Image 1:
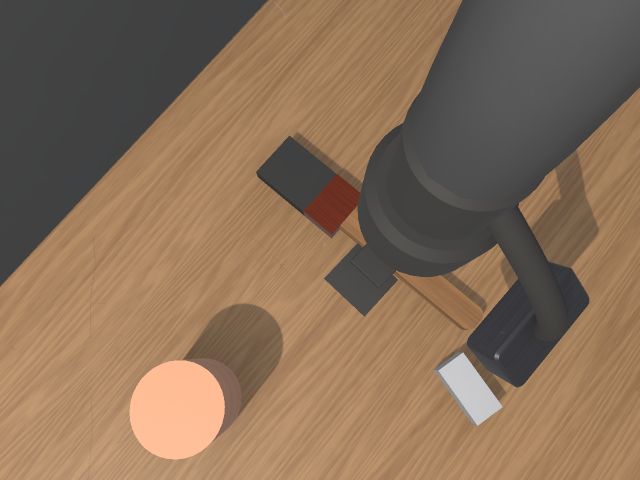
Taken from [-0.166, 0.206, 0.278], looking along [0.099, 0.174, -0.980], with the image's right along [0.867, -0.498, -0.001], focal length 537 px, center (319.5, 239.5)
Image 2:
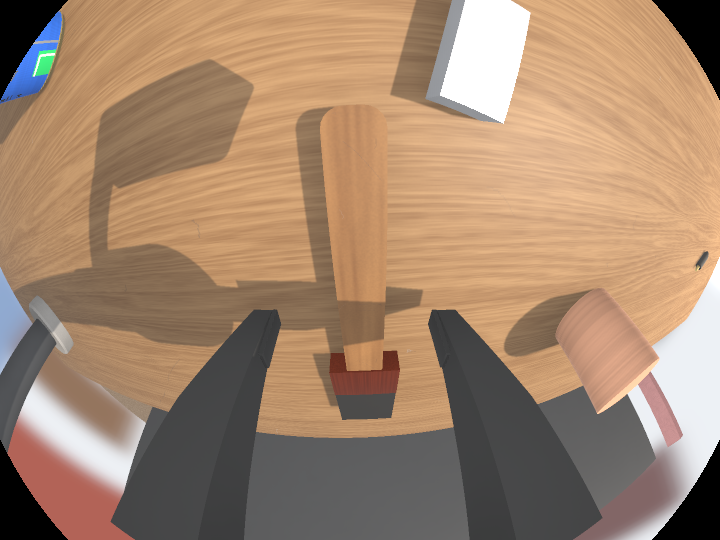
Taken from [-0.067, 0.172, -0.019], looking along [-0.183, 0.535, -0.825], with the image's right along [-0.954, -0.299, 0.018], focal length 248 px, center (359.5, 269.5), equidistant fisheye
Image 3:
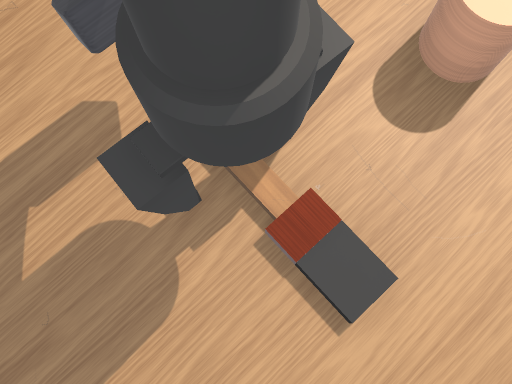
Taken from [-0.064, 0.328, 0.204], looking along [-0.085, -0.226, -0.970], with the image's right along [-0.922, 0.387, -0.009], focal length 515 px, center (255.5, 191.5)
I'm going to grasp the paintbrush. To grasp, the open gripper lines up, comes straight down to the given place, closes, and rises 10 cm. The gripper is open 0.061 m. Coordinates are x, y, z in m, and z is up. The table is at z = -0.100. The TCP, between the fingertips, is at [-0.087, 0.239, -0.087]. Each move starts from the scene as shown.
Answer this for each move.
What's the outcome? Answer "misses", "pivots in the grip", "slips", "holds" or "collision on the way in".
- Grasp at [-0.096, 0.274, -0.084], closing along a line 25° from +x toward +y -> misses
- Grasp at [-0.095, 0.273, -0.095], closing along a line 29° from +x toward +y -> holds
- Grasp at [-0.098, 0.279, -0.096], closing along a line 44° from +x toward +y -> holds
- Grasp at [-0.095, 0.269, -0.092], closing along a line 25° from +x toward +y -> holds
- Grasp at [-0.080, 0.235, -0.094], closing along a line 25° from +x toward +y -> holds
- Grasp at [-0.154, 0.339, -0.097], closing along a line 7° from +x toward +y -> collision on the way in
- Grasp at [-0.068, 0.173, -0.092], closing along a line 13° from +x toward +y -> holds
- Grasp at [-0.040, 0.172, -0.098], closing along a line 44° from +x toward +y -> misses
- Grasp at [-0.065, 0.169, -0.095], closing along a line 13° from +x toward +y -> collision on the way in
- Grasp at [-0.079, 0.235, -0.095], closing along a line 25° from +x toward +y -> holds
